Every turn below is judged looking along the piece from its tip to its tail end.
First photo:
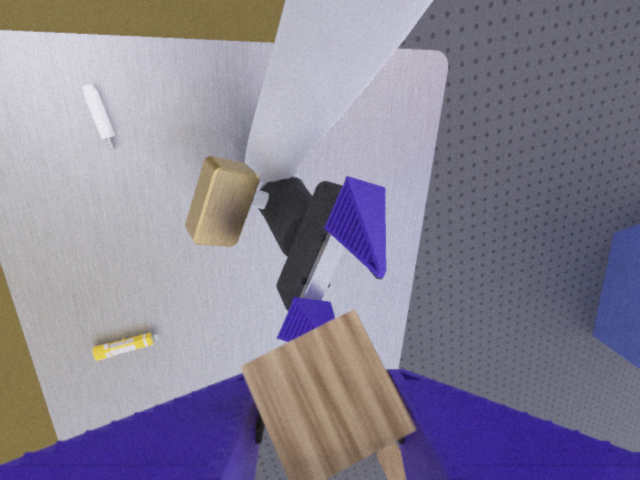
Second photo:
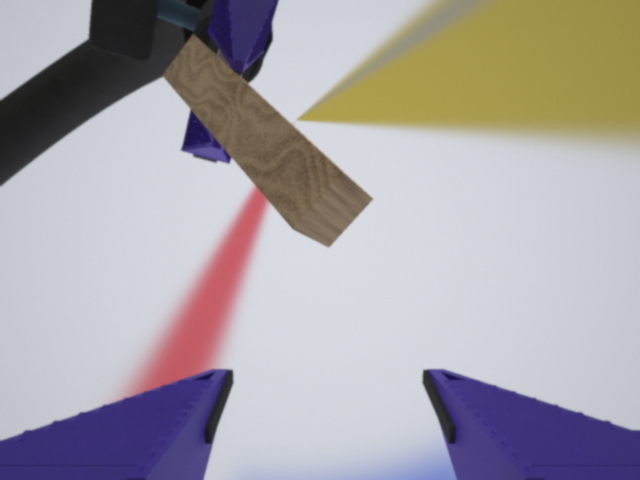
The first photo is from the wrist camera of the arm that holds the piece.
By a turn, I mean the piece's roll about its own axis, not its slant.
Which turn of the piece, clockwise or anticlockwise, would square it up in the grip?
Anticlockwise
